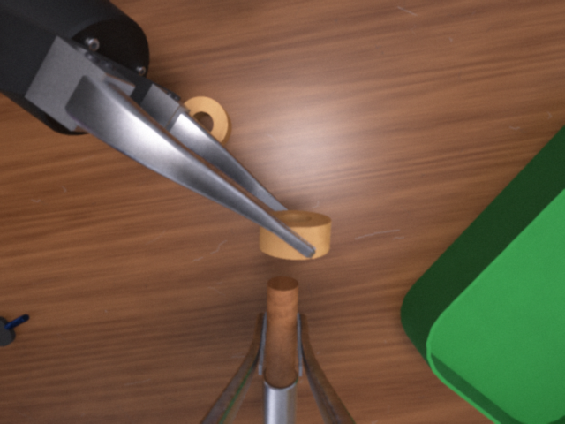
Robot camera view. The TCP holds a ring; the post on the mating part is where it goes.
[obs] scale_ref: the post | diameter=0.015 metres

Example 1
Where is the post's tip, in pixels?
(282, 283)

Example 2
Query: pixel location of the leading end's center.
(294, 246)

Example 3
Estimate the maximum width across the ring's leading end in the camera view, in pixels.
70 px

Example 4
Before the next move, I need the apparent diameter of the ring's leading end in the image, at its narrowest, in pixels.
24 px

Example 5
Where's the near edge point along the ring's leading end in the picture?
(294, 259)

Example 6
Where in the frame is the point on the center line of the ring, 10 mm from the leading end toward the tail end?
(294, 226)

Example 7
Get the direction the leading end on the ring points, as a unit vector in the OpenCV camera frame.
[-0.03, 0.98, 0.22]

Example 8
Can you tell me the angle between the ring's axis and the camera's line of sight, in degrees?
70°

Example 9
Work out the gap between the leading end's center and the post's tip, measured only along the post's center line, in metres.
0.017 m

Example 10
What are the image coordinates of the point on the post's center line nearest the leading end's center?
(283, 250)

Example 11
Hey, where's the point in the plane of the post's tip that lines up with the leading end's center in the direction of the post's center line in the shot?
(293, 278)

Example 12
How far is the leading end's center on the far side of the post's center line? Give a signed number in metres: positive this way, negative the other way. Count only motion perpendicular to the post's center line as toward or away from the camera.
0.006

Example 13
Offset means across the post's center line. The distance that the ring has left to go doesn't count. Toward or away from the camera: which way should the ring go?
Toward the camera

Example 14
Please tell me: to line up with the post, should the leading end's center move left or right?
Left

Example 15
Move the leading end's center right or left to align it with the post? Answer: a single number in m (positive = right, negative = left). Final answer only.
-0.005
